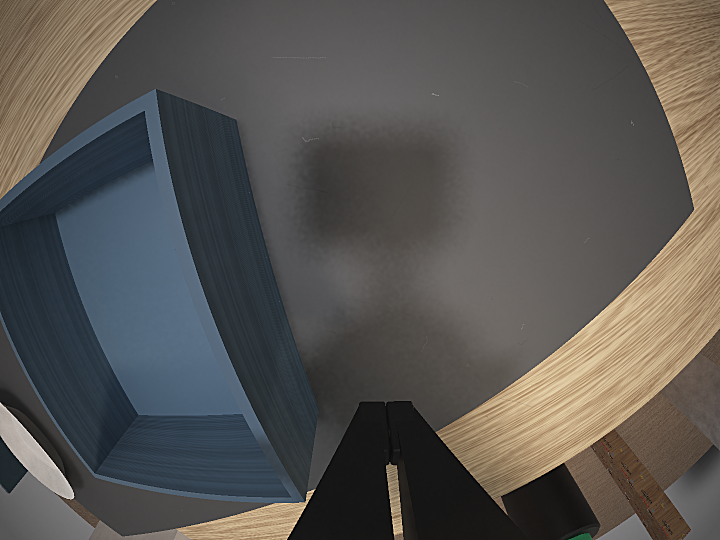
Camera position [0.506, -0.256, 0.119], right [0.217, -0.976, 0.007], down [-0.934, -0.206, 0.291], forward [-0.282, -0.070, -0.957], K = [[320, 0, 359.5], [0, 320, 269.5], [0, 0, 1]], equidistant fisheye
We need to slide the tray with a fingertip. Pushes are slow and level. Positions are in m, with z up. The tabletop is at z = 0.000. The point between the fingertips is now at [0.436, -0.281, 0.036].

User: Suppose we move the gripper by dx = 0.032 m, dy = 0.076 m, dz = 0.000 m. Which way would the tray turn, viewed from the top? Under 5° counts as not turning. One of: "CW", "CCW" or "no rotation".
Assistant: CCW

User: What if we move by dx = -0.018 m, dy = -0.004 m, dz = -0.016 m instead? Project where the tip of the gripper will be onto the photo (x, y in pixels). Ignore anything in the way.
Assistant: [380, 416]

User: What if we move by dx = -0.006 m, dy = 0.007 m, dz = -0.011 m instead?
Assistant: [360, 398]

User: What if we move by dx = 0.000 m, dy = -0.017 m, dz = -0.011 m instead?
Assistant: [427, 395]

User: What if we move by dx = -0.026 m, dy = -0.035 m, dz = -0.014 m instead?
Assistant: [443, 438]

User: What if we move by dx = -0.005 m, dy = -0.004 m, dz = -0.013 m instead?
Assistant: [390, 396]

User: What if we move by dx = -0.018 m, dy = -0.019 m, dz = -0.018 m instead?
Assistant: [414, 417]
